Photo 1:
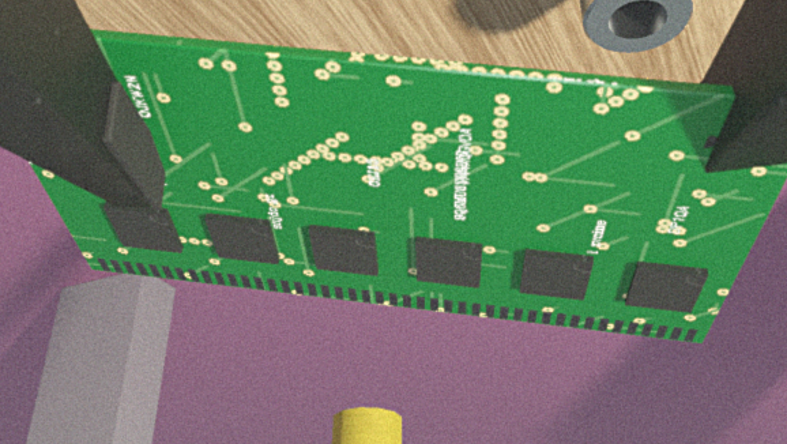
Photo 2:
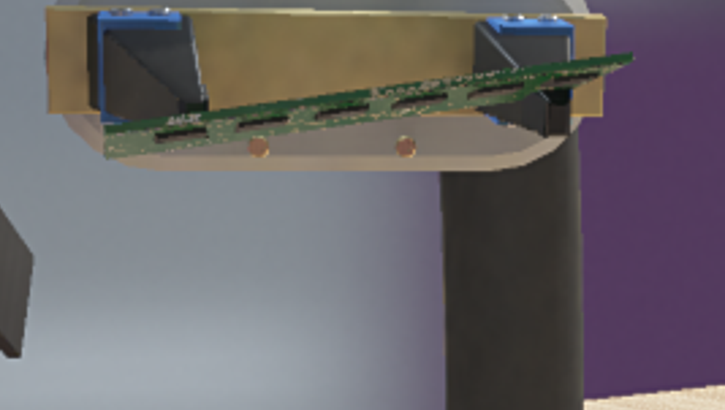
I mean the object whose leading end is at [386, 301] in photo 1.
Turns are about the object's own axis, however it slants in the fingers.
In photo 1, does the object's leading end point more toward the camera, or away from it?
away
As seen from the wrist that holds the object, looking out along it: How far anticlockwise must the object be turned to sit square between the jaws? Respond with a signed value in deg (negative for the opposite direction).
+8
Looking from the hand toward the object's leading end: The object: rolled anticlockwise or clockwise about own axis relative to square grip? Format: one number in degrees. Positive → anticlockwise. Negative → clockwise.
-8
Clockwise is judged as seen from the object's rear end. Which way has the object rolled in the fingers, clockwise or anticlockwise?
clockwise
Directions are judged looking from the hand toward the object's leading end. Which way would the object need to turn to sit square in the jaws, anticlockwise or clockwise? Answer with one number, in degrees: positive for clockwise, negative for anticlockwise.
-8
